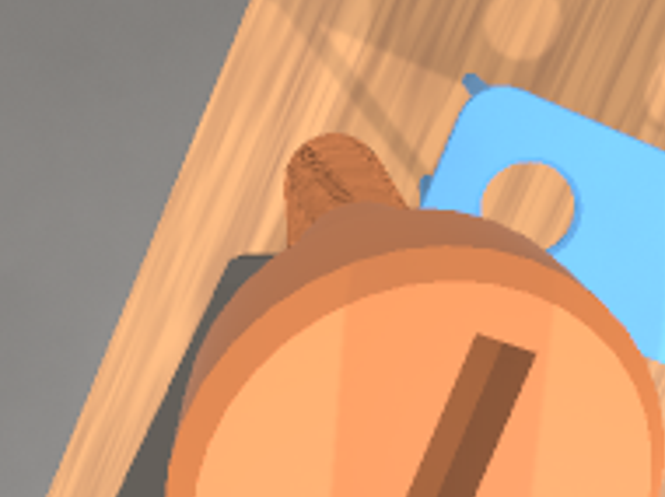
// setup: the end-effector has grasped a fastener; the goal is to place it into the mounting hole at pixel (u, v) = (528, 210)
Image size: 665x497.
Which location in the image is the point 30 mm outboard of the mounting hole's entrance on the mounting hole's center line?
[549, 245]
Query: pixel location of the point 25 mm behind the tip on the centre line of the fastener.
[343, 206]
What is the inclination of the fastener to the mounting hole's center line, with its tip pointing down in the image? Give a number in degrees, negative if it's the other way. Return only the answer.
-2
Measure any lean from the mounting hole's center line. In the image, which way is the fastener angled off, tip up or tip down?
Tip up
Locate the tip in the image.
[334, 179]
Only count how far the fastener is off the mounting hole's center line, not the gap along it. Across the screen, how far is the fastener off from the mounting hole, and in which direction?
40.3 mm to the left
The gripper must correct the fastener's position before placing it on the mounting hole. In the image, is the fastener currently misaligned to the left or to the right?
To the left
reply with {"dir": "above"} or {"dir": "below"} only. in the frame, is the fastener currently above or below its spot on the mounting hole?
{"dir": "above"}
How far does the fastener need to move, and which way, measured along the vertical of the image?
8.0 mm toward the bottom
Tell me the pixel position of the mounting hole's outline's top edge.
[528, 162]
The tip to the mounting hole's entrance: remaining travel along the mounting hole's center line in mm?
Can't tell exactly when looking along the axis: about 0 to 20 mm. A look from the side would settle it.
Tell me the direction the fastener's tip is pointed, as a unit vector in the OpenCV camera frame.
[-0.26, -0.18, 0.95]
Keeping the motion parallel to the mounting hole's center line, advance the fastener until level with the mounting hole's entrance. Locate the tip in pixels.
[335, 176]
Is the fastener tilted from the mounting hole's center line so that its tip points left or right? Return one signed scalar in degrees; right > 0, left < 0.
-9
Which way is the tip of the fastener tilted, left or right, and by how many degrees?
Left, 9 degrees
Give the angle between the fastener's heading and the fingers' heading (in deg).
53
